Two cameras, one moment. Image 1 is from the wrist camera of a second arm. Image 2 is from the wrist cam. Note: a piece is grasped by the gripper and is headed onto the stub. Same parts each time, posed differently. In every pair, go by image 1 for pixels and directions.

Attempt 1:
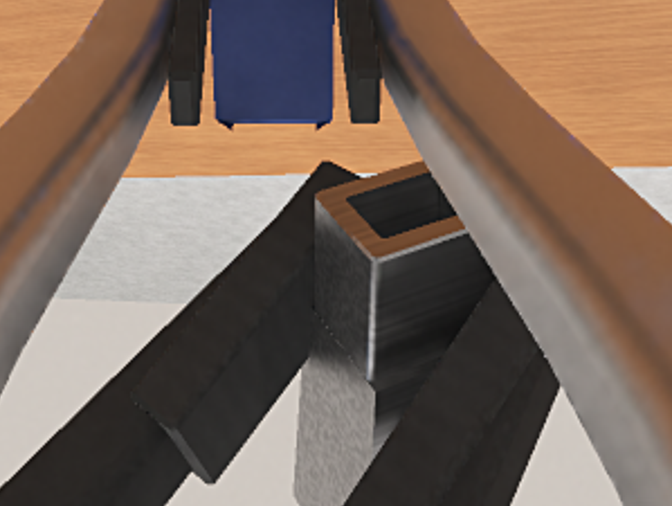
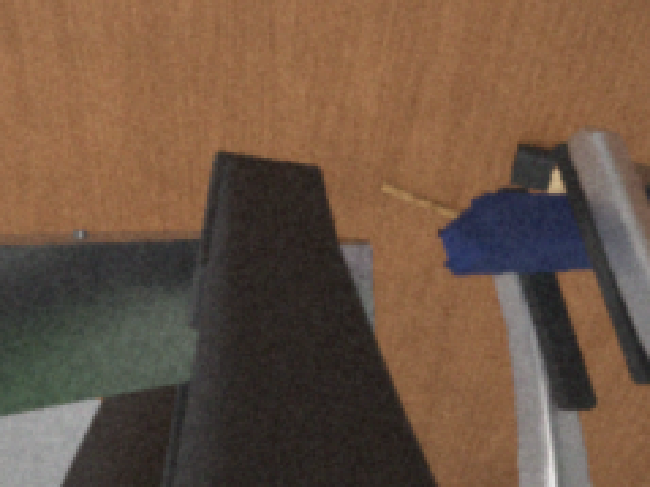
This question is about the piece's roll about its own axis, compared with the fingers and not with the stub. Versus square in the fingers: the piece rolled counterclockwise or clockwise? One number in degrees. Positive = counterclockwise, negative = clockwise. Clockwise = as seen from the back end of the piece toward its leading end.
23

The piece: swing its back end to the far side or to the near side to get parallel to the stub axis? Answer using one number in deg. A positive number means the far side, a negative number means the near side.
3

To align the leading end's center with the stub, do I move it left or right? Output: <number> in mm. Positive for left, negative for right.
14
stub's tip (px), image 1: [274, 113]
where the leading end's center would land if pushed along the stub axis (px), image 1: [419, 116]
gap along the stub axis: 10 mm

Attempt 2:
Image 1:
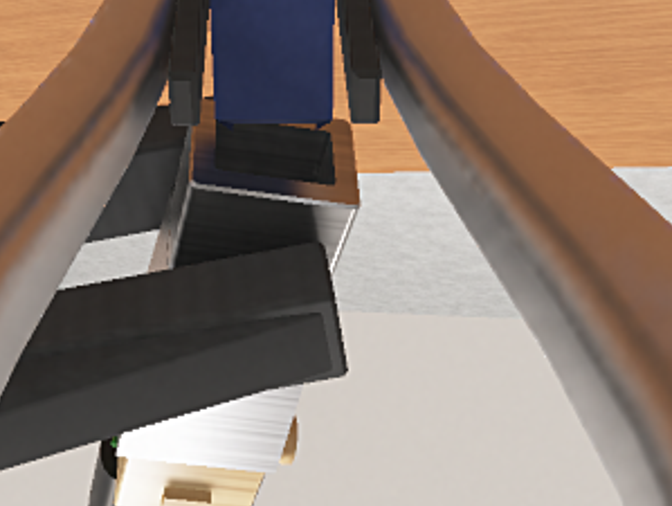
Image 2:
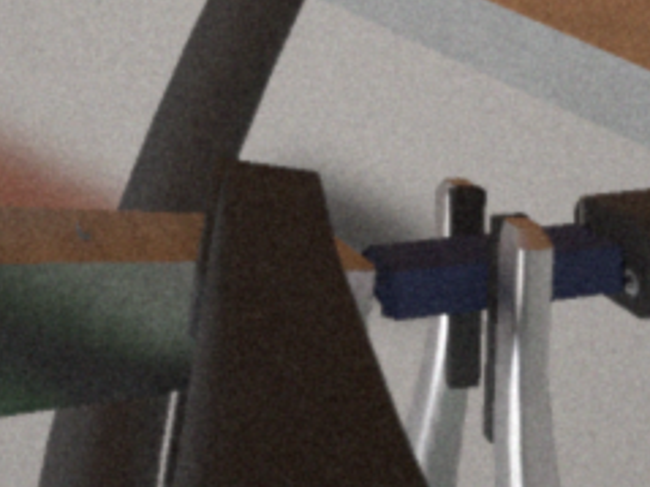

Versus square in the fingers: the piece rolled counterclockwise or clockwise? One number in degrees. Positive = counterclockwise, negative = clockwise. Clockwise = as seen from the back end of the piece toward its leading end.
7

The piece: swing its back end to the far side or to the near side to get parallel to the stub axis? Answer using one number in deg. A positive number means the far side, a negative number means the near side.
-10

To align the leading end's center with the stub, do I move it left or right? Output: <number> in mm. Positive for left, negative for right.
0

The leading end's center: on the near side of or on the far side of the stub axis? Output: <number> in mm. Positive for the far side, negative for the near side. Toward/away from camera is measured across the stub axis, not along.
0
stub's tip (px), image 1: [274, 113]
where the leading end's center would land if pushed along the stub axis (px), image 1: [274, 114]
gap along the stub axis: 4 mm
